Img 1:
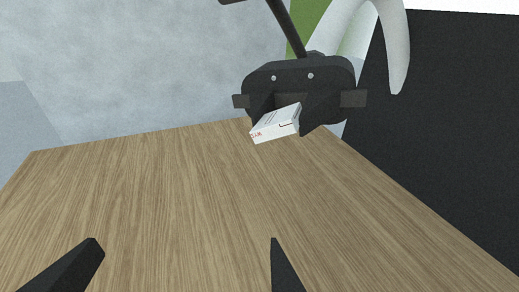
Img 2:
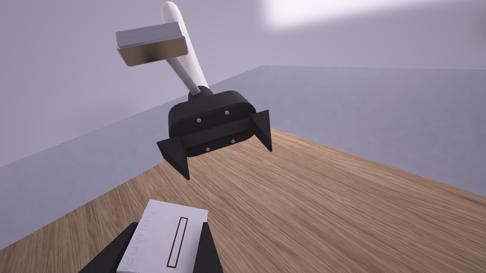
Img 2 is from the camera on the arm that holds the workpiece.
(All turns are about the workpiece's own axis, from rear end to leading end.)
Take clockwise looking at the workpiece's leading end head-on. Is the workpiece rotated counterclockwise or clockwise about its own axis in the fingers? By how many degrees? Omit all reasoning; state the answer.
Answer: 19 degrees counterclockwise
